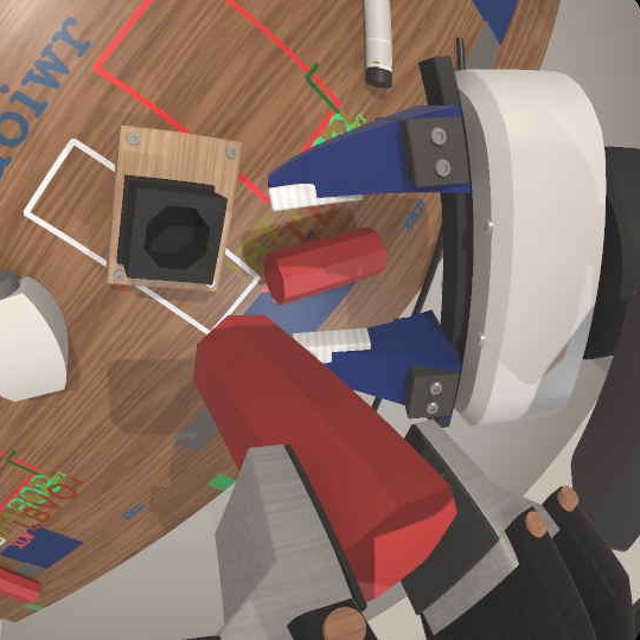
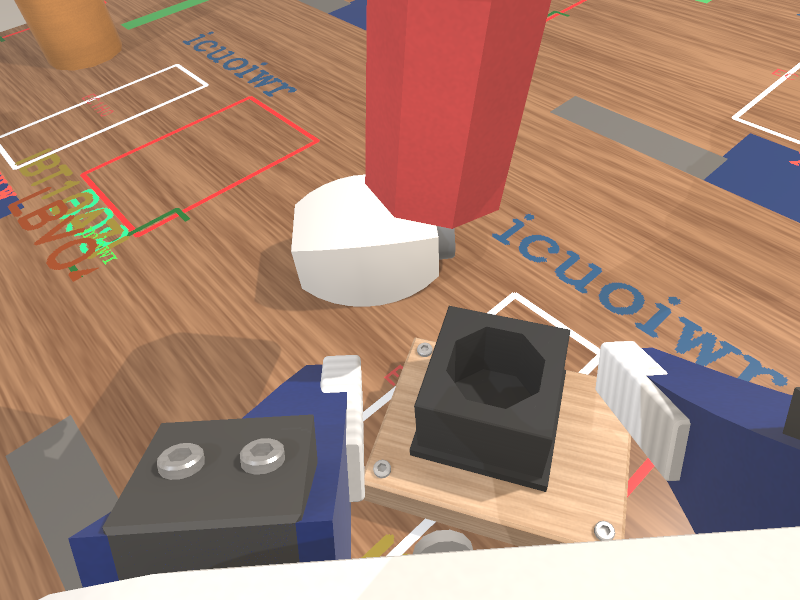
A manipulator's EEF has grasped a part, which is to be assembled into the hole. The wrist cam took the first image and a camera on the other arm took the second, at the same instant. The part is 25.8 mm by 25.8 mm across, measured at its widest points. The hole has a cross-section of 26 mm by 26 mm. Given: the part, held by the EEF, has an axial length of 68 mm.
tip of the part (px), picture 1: (240, 360)
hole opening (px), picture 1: (177, 238)
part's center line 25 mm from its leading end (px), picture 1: (279, 410)
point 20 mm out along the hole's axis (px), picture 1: (190, 253)
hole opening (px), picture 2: (495, 365)
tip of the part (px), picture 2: (436, 179)
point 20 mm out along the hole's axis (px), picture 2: (500, 320)
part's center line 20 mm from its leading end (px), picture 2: (448, 84)
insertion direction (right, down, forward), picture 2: [0.07, 0.66, 0.75]
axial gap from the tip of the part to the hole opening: 65.8 mm
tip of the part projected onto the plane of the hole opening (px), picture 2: (440, 369)
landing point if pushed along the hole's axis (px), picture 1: (185, 273)
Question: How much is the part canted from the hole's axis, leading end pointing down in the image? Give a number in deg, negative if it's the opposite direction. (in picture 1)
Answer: +7
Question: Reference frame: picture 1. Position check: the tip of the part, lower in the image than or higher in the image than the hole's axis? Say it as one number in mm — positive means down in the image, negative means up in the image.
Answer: +14.9
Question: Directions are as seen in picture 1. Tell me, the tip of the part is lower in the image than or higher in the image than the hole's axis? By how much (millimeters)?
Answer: 14.9 mm lower
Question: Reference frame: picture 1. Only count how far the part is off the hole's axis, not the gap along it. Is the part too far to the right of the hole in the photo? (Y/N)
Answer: Y
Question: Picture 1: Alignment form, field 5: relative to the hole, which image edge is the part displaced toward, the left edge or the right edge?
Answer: Right edge
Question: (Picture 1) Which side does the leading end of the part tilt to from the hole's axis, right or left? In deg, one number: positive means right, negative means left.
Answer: 0
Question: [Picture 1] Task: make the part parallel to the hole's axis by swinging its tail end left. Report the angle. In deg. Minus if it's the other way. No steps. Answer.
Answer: 0
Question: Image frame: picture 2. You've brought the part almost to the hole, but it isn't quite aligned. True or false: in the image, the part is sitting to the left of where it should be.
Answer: True
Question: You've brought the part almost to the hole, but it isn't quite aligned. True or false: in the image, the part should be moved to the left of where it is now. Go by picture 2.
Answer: False
